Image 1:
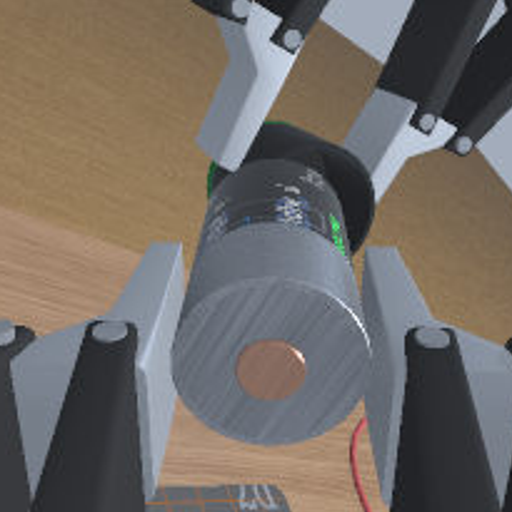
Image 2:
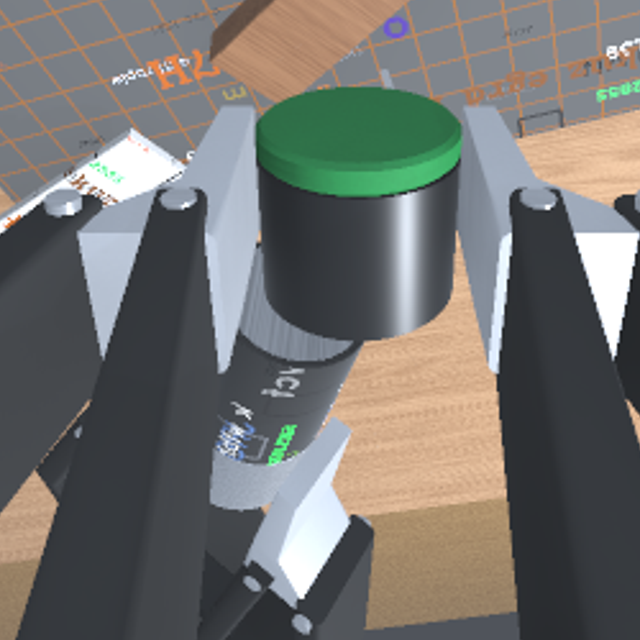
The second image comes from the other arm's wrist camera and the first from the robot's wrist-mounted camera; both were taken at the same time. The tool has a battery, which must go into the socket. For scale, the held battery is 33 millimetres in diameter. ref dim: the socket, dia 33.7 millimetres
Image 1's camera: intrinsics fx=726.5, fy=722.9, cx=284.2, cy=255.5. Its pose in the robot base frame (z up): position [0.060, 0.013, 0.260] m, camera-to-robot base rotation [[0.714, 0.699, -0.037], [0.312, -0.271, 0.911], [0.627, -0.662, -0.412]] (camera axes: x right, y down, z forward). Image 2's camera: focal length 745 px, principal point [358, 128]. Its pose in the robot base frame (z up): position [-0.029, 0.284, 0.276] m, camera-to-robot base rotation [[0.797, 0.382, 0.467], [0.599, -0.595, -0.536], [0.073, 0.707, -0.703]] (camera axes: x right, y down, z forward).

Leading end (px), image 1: [274, 224]
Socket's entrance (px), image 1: [312, 213]
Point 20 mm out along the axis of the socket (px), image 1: [348, 238]
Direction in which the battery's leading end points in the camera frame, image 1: [-0.01, -0.43, 0.90]
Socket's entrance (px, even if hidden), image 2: [358, 281]
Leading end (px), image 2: [297, 297]
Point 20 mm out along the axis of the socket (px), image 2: [358, 361]
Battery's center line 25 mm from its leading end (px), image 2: [270, 365]
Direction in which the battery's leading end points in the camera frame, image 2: [0.29, -0.75, -0.59]
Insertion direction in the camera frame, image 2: [0.00, -0.92, -0.40]
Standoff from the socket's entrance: 8.0 mm
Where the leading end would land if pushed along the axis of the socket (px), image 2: [295, 265]
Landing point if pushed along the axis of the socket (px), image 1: [262, 214]
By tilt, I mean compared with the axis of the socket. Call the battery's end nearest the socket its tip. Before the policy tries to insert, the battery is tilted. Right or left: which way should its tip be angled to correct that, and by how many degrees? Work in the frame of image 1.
Left, 22 degrees
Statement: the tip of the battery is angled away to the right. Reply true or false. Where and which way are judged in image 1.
true
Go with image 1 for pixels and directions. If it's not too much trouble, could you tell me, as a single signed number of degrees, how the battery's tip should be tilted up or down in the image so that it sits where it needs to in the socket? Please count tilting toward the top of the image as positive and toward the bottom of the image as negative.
-4°
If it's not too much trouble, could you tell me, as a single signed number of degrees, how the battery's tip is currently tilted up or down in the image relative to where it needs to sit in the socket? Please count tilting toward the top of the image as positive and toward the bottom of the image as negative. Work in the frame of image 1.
+4°
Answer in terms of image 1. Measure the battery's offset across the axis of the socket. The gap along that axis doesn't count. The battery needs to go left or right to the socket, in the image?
Right
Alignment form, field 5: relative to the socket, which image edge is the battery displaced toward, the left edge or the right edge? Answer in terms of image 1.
Left edge
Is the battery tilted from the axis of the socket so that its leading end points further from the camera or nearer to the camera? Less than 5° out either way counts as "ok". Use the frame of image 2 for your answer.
Nearer
